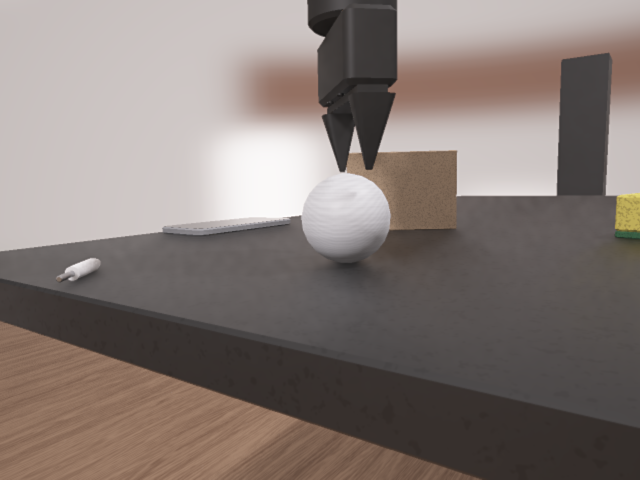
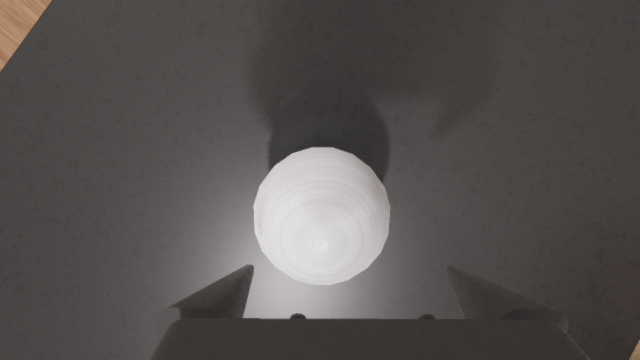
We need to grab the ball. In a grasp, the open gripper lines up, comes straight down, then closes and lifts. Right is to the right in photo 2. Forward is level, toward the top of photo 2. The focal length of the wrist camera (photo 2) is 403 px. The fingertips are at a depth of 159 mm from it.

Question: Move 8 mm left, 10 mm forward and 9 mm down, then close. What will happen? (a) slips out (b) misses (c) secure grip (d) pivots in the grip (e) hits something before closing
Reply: a

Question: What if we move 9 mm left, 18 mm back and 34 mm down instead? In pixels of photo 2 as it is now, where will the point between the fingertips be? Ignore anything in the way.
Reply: (327, 266)

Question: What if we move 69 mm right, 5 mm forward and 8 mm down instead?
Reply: (519, 249)

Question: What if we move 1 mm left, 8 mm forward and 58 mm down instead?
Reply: (342, 200)

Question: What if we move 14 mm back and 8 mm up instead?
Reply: (350, 311)

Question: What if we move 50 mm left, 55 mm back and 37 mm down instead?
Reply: (248, 327)
